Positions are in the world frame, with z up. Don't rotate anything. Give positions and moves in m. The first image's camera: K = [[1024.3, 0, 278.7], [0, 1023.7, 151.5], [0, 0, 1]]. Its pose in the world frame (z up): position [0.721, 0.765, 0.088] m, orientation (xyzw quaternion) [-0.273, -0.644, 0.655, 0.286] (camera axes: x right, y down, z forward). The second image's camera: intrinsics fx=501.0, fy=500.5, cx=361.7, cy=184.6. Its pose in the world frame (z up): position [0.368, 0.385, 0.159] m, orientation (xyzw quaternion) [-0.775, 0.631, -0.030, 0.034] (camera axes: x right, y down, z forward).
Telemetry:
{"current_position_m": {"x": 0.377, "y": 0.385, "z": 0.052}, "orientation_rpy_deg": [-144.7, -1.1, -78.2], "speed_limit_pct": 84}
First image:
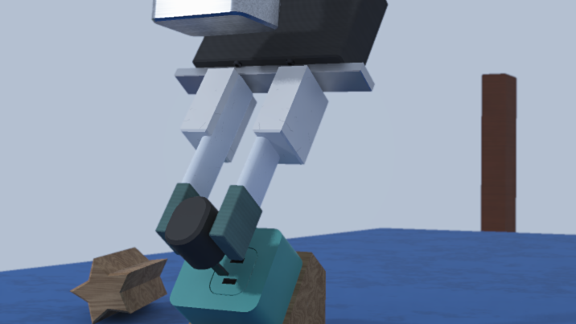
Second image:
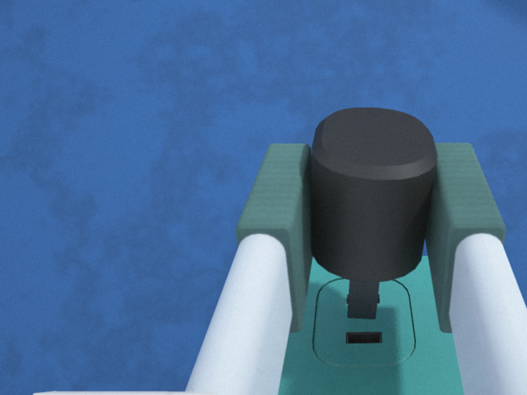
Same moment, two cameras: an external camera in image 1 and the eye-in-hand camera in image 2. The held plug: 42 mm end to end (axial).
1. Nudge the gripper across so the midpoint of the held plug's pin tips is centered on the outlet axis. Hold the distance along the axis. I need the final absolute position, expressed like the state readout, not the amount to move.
{"x": 0.377, "y": 0.385, "z": 0.052}
